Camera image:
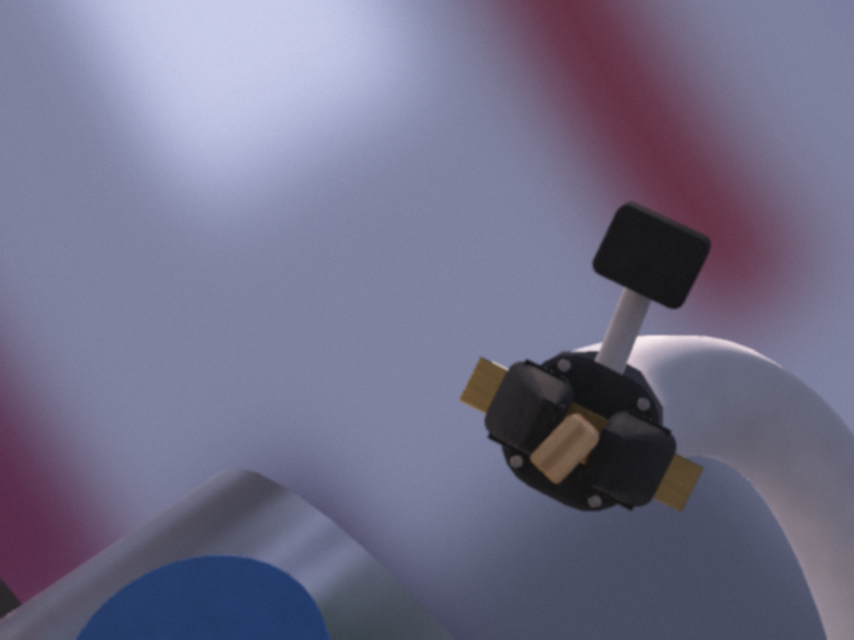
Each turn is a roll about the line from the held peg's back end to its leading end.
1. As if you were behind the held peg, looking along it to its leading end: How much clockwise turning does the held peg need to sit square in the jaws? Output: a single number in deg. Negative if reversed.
17.0
